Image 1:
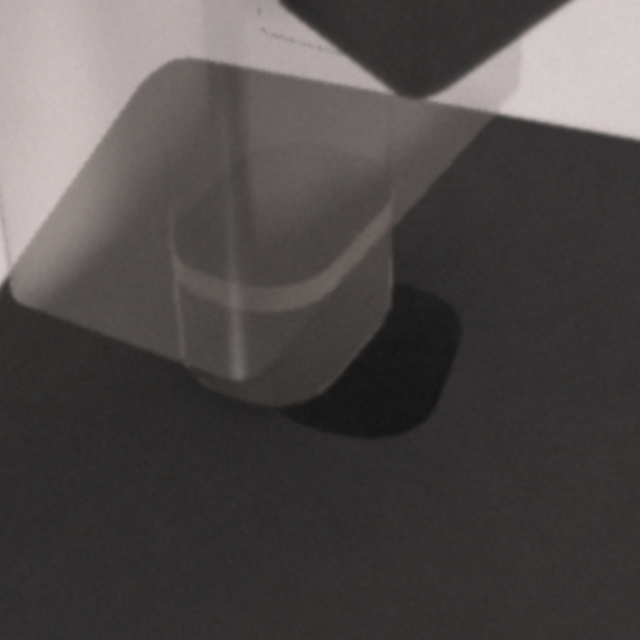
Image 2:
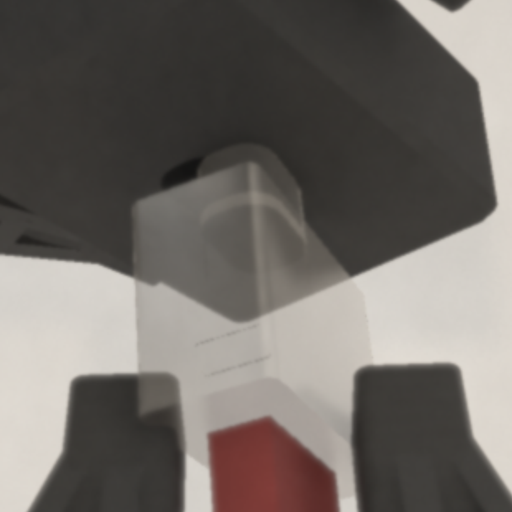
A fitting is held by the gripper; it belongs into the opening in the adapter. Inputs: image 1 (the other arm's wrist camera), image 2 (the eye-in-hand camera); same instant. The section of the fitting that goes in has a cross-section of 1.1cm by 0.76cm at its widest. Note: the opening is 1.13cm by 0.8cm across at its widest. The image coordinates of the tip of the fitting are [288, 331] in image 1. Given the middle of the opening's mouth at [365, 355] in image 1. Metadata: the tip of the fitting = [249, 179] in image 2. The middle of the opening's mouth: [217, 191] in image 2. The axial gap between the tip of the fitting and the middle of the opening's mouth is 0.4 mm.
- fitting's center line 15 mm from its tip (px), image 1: [277, 50]
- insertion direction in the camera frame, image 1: [-0.02, 0.76, 0.65]
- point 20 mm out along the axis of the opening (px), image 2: [225, 380]
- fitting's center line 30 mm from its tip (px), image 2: [276, 473]
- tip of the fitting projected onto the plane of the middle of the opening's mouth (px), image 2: [249, 176]
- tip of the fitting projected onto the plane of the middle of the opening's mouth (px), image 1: [288, 337]
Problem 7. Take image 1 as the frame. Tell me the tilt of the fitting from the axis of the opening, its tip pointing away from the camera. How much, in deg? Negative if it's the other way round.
0
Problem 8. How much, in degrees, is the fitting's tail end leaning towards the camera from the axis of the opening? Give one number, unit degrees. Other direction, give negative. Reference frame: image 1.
0
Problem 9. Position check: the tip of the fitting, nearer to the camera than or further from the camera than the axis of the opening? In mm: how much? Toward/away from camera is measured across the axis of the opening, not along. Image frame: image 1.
further, 1 mm
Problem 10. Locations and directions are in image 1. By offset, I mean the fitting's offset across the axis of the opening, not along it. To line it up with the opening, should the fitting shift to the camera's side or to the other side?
the camera's side
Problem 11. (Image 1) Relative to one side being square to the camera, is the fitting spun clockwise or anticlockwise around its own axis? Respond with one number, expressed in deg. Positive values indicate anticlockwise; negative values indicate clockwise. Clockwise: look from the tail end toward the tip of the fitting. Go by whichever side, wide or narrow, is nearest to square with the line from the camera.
-32
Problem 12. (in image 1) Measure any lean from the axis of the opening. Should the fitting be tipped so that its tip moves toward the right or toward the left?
Its tip should move toward the left.
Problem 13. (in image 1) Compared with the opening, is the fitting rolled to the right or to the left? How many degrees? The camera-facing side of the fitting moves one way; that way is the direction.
left, 13°
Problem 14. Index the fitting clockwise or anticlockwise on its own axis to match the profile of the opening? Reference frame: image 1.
anticlockwise
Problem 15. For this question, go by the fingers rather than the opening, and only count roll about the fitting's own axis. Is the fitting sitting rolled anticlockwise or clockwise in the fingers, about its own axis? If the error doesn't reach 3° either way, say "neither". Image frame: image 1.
anticlockwise
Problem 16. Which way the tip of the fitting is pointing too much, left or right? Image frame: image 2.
It points too much to the left.
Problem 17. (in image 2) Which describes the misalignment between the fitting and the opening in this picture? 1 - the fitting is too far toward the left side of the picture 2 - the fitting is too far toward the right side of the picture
2
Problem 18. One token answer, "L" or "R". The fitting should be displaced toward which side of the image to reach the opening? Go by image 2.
L
